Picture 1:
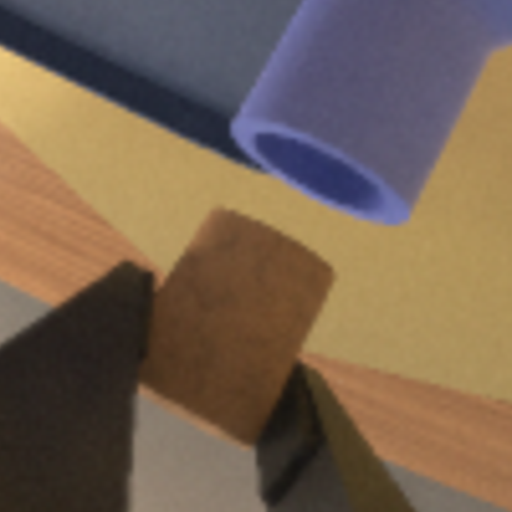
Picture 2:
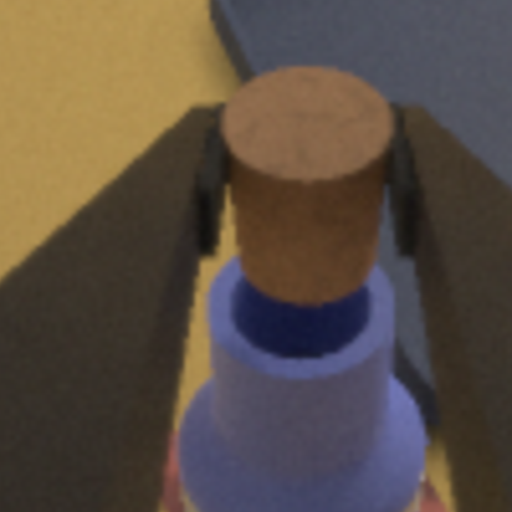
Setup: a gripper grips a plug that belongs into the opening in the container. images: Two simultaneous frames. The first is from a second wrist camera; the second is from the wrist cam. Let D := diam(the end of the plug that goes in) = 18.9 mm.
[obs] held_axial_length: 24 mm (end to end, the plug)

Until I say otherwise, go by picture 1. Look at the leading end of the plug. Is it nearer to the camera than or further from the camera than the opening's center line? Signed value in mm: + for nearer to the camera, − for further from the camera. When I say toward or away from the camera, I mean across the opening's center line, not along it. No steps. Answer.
0

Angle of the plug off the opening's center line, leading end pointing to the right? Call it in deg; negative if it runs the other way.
0

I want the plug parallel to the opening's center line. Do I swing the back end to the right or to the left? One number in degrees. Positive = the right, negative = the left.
0

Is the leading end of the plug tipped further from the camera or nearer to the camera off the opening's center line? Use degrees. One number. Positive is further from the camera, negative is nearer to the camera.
0
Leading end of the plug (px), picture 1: [272, 245]
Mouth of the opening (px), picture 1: [319, 173]
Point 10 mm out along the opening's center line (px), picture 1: [282, 241]
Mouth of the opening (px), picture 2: [300, 304]
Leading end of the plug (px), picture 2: [307, 252]
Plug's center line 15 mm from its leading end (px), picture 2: [307, 172]
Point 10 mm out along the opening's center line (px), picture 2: [300, 257]
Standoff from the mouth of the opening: 11 mm
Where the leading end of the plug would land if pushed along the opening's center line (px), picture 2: [307, 305]
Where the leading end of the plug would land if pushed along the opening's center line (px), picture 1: [314, 169]

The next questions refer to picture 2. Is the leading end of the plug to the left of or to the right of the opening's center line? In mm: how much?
Right, 1 mm

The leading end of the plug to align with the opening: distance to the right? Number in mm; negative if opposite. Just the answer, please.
-1
